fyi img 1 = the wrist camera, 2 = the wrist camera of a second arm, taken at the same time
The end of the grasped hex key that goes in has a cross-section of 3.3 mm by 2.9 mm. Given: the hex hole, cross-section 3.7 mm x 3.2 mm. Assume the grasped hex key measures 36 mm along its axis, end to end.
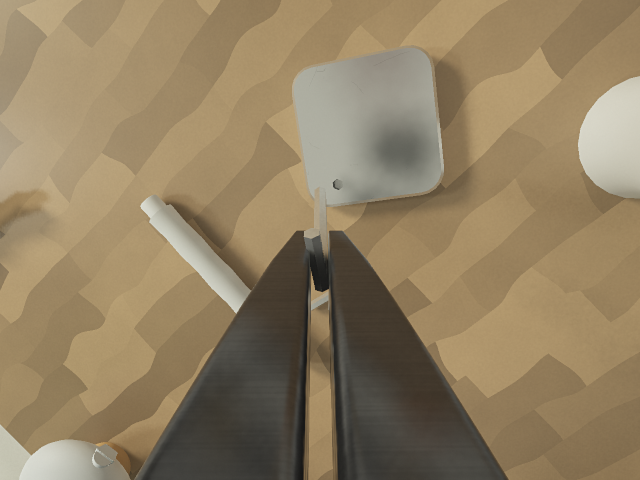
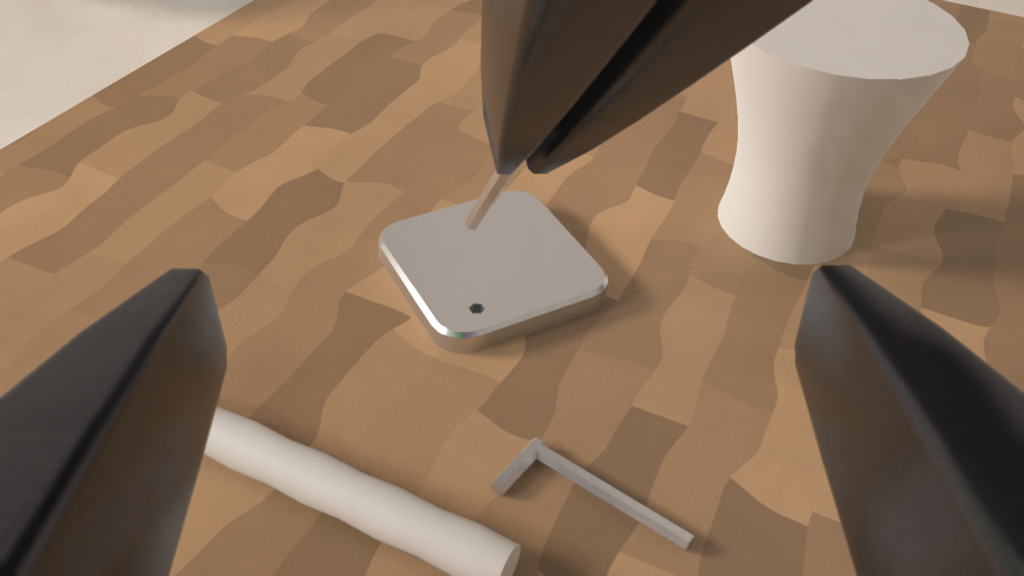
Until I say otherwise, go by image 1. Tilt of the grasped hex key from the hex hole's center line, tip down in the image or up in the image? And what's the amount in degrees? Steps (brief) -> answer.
Tip at (320, 191)
30 mm back along its center line: (321, 265)
If it were straight, that would be at (292, 204)
The difference has a component of 63.6 px down in the image
At about 4.83 px/mm, that's 63.6 / 4.83 = 13.2 mm
Its tail end leans asin(13.2 / 30) = 26° that way, so its tip points up in the image
Answer: up, 26 deg
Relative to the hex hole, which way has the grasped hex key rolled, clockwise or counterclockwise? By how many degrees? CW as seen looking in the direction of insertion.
clockwise, 3 deg
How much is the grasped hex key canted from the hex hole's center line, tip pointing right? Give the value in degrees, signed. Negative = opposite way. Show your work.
Tip at (320, 191)
30 mm back along its center line: (321, 265)
If it were straight, that would be at (292, 204)
The difference has a component of 24.2 px right
At about 4.82 px/mm, that's 24.2 / 4.82 = 5.0 mm
Its tail end leans asin(5.0 / 30) = 10° that way, so its tip points left
Answer: -10
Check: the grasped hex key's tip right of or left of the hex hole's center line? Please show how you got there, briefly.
Tip at (320, 191), hex hole at (337, 184)
Gap along the axis ≈ 23.8 mm
Pushed straight in, it lands at (333, 185)
Its miss has a component of 4.3 px left
Scale that way ≈ 3.07 px/mm
Offset = 4.3 / 3.07 = 1.4 mm
Answer: left
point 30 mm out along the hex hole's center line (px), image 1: (321, 192)
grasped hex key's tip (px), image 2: (472, 224)
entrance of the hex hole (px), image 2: (477, 308)
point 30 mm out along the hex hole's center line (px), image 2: (478, 197)
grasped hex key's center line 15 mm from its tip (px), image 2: (495, 186)
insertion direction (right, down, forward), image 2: [-0.04, 0.75, 0.66]
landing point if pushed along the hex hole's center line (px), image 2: (471, 310)
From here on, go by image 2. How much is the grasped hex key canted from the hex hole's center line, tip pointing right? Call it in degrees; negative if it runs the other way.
-17
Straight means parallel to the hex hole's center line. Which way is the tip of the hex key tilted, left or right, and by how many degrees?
Left, 17 degrees
